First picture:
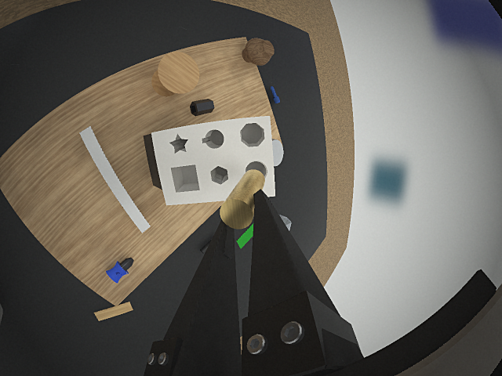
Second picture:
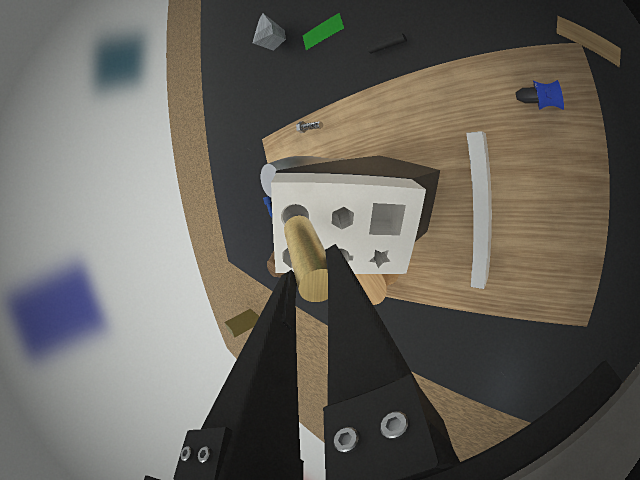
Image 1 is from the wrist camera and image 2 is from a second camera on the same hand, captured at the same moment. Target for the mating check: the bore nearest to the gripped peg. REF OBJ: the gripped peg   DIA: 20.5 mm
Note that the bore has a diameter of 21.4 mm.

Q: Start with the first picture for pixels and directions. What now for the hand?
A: Tilt the gripped peg's rear end 11.3 deg right, pivoting on its leading end. Move the gripped peg 3 mm right and 2 mm toward the top of the picture. Then guide it straight in.
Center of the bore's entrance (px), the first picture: (255, 171)
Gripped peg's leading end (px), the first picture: (253, 180)
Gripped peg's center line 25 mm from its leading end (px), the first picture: (248, 190)
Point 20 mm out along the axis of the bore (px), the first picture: (256, 177)
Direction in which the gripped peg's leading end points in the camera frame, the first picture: [0.21, -0.36, 0.91]
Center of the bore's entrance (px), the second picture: (295, 217)
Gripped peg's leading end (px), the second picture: (298, 229)
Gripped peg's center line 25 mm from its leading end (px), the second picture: (304, 246)
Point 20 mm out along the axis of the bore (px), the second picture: (294, 228)
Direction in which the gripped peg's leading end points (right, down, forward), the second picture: [-0.20, -0.47, 0.86]
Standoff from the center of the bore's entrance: 24 mm
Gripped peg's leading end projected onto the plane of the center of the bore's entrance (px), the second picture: (299, 215)
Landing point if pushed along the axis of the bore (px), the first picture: (252, 173)
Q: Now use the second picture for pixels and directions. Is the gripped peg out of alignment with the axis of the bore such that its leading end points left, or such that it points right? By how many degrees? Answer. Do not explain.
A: 11.3 deg left
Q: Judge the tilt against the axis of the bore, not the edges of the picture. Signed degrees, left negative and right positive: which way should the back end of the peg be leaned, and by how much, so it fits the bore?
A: -11.3°
